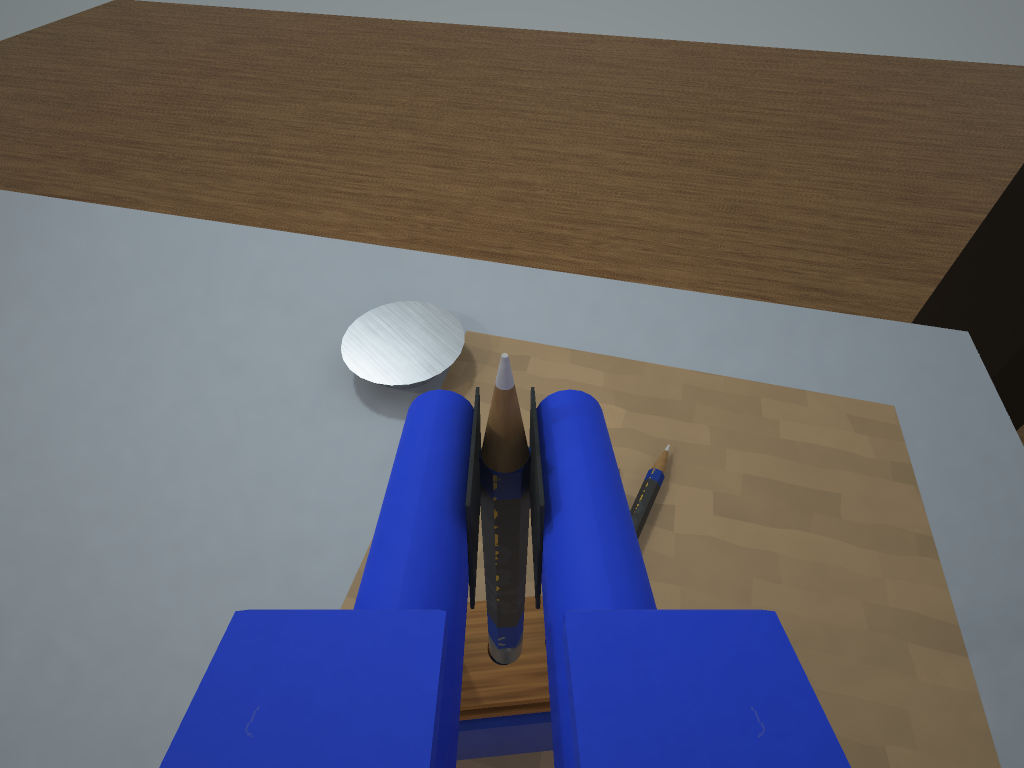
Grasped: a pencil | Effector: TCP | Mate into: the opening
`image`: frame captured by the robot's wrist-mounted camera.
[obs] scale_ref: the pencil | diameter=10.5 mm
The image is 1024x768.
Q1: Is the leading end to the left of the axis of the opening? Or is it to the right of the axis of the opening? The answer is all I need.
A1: Right
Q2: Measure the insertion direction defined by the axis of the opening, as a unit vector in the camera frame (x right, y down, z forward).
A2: [0.00, 0.69, 0.72]
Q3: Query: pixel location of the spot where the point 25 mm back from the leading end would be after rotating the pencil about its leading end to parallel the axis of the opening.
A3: (505, 618)
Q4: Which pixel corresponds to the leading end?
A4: (505, 647)
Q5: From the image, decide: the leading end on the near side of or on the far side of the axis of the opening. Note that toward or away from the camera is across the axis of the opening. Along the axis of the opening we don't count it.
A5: Near side
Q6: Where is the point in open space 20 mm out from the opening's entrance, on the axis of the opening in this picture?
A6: (503, 628)
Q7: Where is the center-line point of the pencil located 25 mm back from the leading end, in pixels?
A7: (505, 615)
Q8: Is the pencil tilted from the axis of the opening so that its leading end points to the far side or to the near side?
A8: Near side
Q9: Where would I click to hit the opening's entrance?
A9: (503, 647)
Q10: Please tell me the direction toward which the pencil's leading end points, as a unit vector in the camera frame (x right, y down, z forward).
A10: [0.00, 0.71, 0.70]
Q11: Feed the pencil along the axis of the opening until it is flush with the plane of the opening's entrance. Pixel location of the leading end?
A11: (505, 675)
